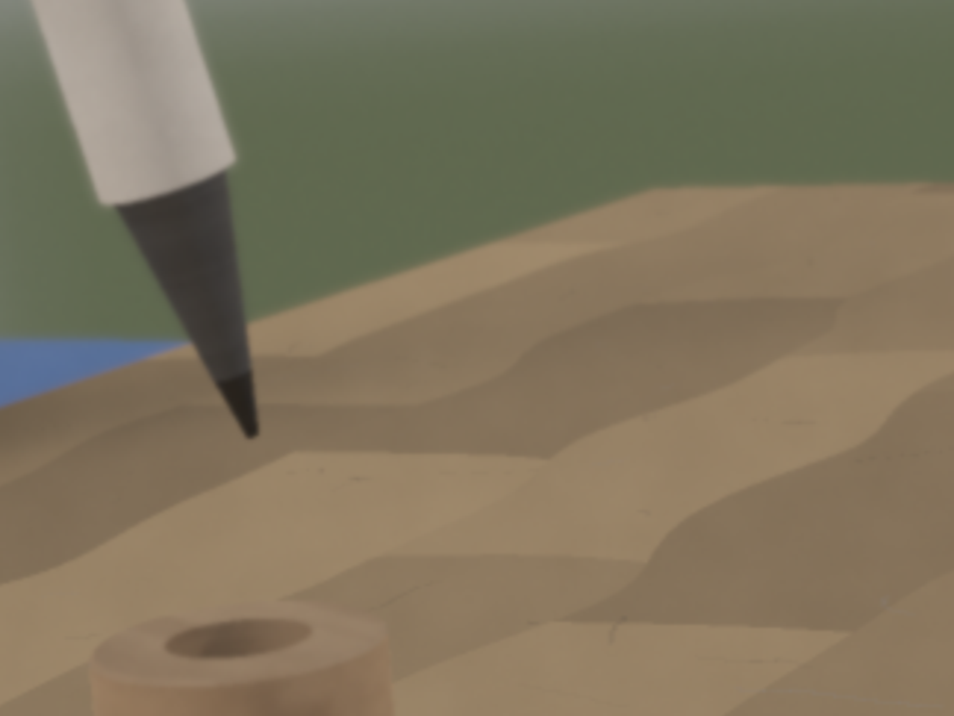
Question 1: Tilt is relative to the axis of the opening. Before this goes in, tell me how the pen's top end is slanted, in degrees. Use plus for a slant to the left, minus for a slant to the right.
+12.5°
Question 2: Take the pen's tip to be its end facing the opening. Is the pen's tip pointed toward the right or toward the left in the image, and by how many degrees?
Toward the right, 12.5°
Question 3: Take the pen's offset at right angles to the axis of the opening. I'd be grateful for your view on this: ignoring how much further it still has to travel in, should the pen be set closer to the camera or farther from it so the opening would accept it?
farther
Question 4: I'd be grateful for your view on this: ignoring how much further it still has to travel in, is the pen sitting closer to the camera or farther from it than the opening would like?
closer
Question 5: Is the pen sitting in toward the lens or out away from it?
in
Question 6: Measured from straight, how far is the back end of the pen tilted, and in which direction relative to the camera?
3.7°, toward the camera
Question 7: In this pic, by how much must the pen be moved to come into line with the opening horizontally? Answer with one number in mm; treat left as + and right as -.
+2.3 mm
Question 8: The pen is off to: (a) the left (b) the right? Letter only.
b
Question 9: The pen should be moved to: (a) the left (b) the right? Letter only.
a
